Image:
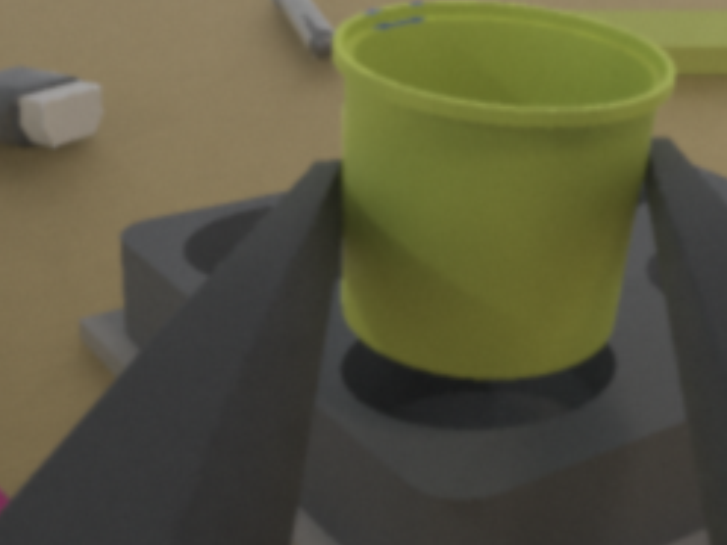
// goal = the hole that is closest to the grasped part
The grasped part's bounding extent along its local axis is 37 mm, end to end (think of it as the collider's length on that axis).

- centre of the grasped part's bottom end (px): (480, 306)
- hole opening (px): (480, 361)
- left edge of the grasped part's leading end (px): (342, 297)
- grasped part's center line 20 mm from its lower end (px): (494, 171)
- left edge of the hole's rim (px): (341, 363)
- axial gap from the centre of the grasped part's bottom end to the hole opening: 11.8 mm
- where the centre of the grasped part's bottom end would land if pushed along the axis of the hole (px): (479, 385)
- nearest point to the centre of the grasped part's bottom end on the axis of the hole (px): (480, 284)
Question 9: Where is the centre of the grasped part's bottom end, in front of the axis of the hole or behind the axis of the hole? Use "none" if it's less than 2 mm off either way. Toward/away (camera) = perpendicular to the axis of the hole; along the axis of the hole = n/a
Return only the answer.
in front
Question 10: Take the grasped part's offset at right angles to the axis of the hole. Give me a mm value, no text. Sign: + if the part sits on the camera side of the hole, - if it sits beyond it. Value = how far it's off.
7.3
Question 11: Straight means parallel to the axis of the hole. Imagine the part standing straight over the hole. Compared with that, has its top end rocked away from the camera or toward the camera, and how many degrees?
Toward the camera, 4.3 degrees.
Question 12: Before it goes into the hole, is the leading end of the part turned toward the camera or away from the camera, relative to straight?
away
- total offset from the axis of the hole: 7.3 mm
